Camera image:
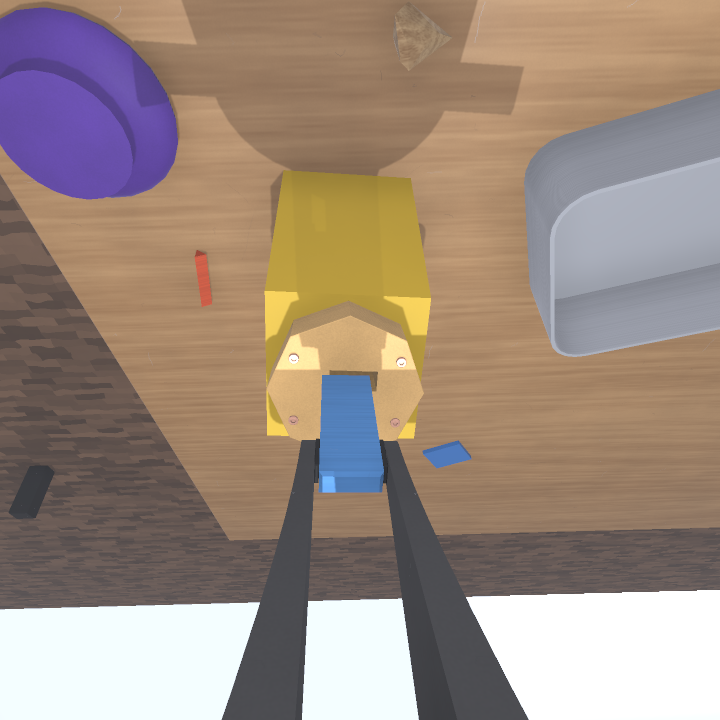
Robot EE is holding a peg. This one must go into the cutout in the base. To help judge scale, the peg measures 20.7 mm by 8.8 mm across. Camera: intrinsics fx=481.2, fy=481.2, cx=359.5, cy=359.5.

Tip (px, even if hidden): (345, 382)
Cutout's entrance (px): (353, 380)
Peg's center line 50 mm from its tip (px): (349, 453)
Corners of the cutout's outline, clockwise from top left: (329, 370), (377, 371), (376, 391), (328, 390)
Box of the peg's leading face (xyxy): [324, 375, 366, 389]
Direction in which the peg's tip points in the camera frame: [-0.06, -0.45, 0.89]
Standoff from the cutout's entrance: 5.5 mm
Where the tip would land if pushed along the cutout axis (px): (345, 377)
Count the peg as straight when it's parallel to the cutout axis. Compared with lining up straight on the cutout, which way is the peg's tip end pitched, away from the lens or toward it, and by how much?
Toward the lens, 3°
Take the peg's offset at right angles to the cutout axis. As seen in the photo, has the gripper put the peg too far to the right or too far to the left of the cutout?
It has put it too far to the left.
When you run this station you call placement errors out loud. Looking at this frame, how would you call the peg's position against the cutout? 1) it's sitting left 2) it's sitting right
1
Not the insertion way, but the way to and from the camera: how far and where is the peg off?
2.1 mm too close to the camera
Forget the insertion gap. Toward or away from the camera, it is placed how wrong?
Too much toward the camera
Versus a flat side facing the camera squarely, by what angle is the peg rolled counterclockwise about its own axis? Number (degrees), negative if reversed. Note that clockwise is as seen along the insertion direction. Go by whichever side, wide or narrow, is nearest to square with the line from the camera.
-5
